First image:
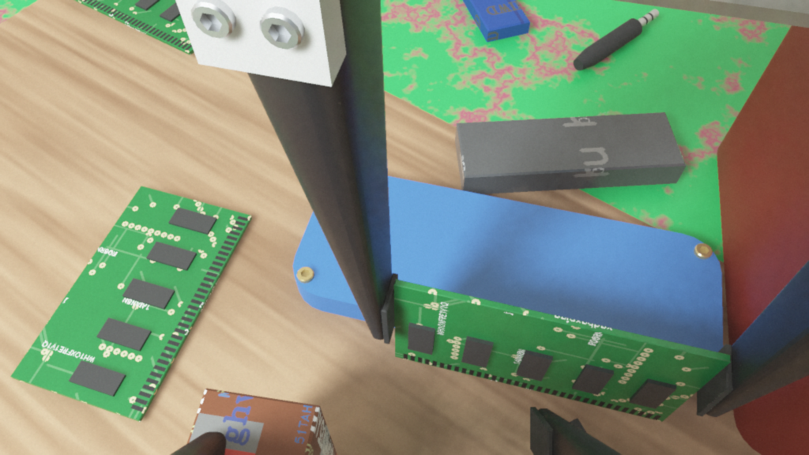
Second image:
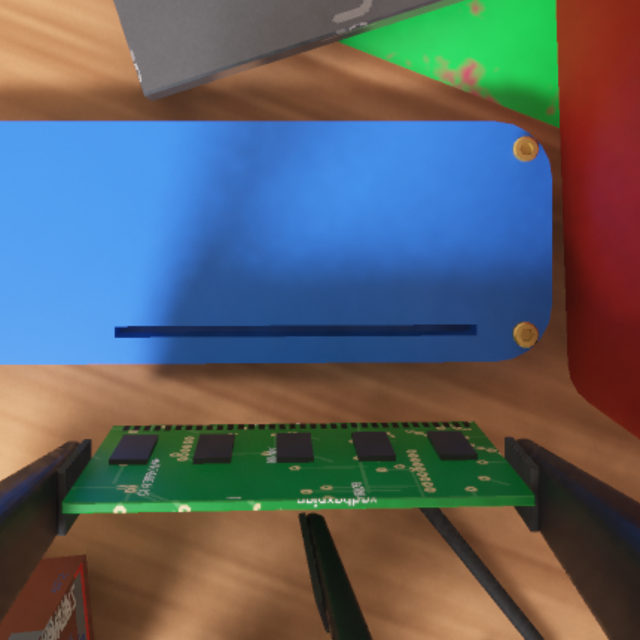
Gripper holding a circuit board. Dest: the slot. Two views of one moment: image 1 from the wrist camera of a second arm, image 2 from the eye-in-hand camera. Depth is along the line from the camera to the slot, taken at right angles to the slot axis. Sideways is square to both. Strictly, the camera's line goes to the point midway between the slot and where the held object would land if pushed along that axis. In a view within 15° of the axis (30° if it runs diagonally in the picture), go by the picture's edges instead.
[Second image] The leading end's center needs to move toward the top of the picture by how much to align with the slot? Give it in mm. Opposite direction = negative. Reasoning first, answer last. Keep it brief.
Leading end at [295, 427], slot at [296, 331]
Gap along the axis ≈ 0.9 mm
Pushed straight in, it lands at [295, 426]
Its miss has a component of 95.0 px toward the bottom of the picture
Scale that way ≈ 5.05 px/mm
Offset = 95.0 / 5.05 = 18.8 mm
Answer: 18.8

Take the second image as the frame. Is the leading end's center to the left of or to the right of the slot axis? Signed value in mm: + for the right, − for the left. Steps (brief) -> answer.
Leading end at [295, 427], slot at [296, 331]
Gap along the axis ≈ 0.9 mm
Pushed straight in, it lands at [295, 426]
Its miss has a component of 1.5 px to the left
Scale that way ≈ 5.06 px/mm
Offset = 1.5 / 5.06 = 0.3 mm
Answer: -0.3

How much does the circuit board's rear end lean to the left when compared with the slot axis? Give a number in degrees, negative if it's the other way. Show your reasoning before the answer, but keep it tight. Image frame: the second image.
Leading end at [295, 427]
30 mm back along its center line: [299, 479]
If it were straight, that would be at [296, 477]
The difference has a component of 3.0 px to the right
At about 6.16 px/mm, that's 3.0 / 6.16 = 0.5 mm
Its rear end leans asin(0.5 / 30) = 1° that way, so its leading end points to the left
Answer: -1
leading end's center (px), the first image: [525, 385]
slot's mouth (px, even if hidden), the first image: [535, 324]
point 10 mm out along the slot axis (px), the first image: [541, 308]
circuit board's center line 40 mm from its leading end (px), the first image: [555, 321]
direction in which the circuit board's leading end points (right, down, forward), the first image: [-0.01, 0.55, 0.84]
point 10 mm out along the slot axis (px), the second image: [297, 339]
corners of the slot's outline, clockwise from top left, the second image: [119, 326], [472, 324], [472, 335], [119, 337]
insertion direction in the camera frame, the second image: [-0.02, -0.01, 1.00]
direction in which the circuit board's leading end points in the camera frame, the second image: [-0.04, -0.01, 1.00]
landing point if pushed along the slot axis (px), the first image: [524, 387]
